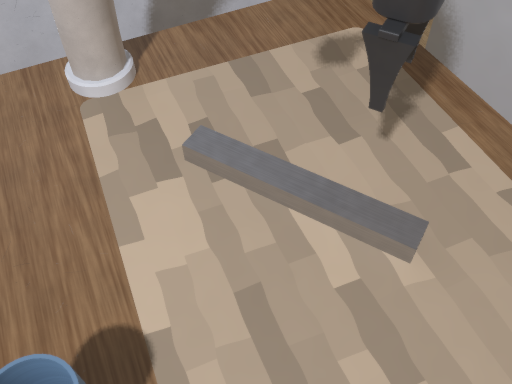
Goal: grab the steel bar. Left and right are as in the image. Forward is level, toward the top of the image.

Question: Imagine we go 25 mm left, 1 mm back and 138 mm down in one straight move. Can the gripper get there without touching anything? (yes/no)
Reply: no
